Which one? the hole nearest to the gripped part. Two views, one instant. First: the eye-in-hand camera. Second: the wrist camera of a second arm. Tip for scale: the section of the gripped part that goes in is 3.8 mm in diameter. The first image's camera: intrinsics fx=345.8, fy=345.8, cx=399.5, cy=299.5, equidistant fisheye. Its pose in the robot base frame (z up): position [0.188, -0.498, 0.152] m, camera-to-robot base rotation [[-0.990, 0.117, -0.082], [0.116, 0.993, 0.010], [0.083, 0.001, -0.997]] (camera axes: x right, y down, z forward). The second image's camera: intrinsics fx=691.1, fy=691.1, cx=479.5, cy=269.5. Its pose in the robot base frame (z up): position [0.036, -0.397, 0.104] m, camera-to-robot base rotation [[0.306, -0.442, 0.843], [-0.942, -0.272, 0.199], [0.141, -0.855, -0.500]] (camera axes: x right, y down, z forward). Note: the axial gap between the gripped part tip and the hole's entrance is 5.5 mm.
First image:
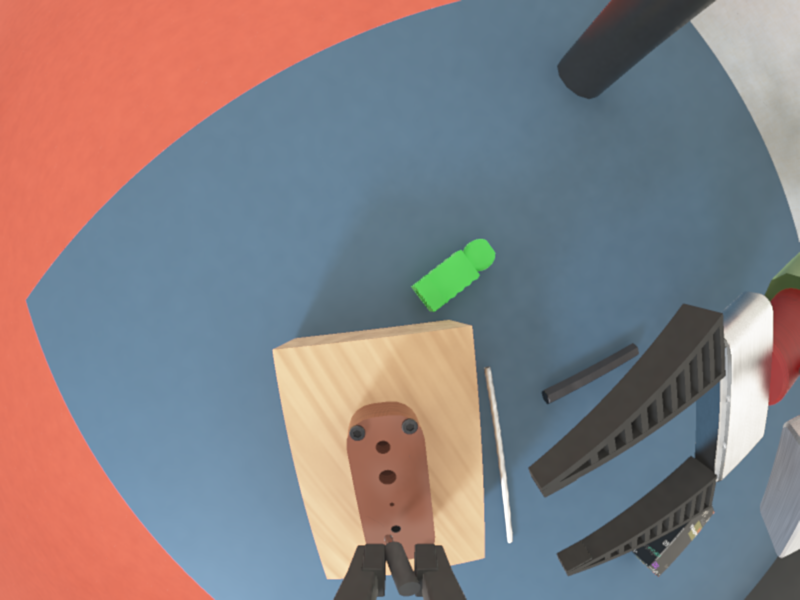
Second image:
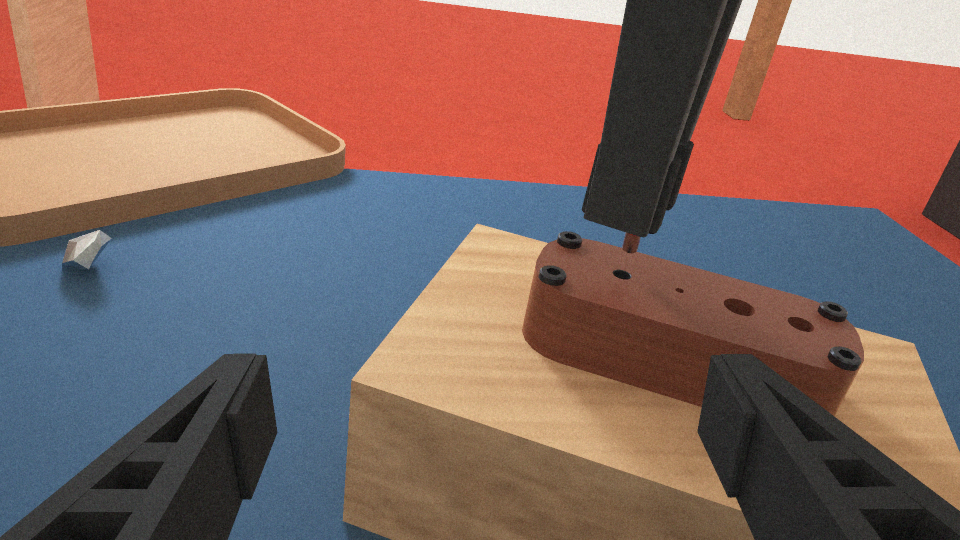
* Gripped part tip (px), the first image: [388, 537]
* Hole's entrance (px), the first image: [396, 529]
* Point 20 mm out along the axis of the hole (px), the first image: [399, 557]
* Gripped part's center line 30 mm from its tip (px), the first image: [406, 583]
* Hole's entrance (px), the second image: [622, 274]
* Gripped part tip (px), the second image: [629, 248]
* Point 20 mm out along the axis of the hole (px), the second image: [642, 201]
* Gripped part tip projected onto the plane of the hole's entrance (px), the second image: [624, 267]
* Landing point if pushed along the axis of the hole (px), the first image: [387, 530]
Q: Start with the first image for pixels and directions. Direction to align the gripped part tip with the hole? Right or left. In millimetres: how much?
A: Right, 3.8 mm
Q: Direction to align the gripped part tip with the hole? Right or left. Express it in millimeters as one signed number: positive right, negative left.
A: 3.8
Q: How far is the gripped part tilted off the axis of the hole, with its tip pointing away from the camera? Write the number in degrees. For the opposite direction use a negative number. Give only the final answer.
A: -0.8
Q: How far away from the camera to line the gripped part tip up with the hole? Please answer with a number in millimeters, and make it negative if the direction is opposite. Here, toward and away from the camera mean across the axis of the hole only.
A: -0.1
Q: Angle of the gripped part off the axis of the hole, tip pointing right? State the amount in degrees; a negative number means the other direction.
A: -9.8
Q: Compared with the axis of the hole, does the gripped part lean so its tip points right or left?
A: Left
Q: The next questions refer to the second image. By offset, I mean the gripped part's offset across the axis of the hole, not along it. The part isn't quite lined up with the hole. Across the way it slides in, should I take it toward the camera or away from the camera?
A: toward
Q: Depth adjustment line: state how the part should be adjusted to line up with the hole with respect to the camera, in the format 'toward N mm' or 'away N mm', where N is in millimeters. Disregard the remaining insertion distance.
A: toward 3.8 mm
